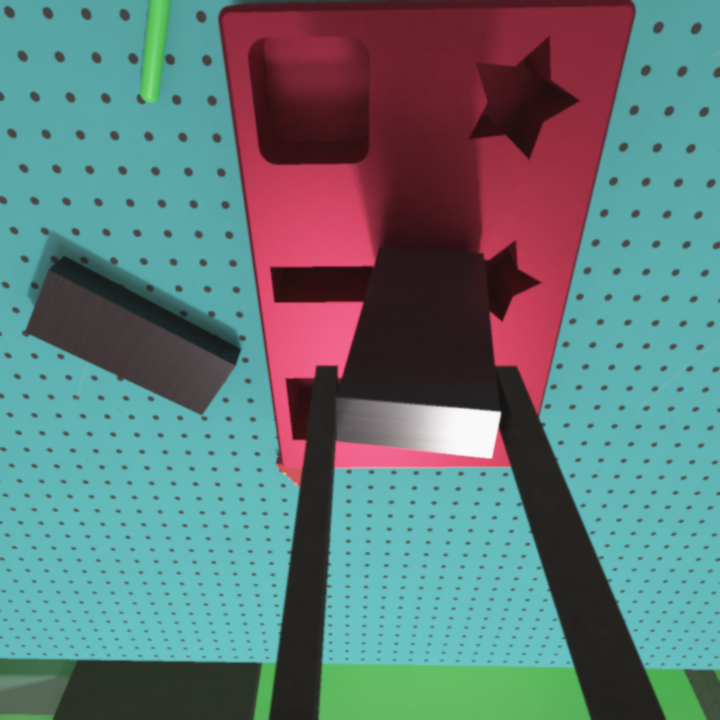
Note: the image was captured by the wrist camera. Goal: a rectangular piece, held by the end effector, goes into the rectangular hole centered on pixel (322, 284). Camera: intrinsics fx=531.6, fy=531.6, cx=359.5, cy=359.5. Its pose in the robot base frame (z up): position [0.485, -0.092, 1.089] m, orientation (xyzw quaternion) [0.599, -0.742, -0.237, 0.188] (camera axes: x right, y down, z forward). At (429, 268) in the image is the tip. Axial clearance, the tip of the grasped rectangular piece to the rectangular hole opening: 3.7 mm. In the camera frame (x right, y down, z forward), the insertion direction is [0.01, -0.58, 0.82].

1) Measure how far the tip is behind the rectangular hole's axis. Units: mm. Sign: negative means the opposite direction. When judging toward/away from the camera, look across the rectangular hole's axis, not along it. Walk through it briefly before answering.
Tip at (429, 268), rectangular hole at (322, 284)
Gap along the axis ≈ 3.7 mm
Pushed straight in, it lands at (428, 263)
Its miss has a component of 16.8 px toward the viewer
Scale that way ≈ 2.58 px/mm
Offset = 16.8 / 2.58 = 6.5 mm
Answer: -6.5

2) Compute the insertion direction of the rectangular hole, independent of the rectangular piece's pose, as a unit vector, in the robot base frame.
[0.00, 0.00, -1.00]

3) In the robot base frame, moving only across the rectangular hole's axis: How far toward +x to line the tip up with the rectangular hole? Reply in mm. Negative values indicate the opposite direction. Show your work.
Move to the right ≈ -37.6 mm, along [-0.16, -0.99, 0.00]
Move away from the viewer ≈ 6.5 mm, along [-0.99, 0.16, 0.00]
x: -37.6 × -0.16 + 6.5 × -0.99 = -0.4 mm
Answer: -0.4

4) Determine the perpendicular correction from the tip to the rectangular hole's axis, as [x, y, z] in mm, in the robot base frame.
[-0.3, 38.2, 0.0]

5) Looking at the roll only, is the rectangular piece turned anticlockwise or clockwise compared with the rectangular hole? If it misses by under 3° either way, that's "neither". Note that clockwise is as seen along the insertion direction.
neither

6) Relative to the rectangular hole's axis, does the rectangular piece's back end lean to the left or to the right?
left

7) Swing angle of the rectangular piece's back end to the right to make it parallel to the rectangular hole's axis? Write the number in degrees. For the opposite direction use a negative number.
+8

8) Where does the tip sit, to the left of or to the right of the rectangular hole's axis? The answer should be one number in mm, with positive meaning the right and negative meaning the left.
+37.6

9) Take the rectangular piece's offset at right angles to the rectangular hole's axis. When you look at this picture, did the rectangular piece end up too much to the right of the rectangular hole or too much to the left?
right

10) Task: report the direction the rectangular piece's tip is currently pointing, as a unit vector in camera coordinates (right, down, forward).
[0.15, -0.57, 0.81]

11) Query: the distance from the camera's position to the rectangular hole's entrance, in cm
19.3 cm

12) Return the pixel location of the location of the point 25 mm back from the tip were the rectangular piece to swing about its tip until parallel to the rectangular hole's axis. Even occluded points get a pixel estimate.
(437, 304)
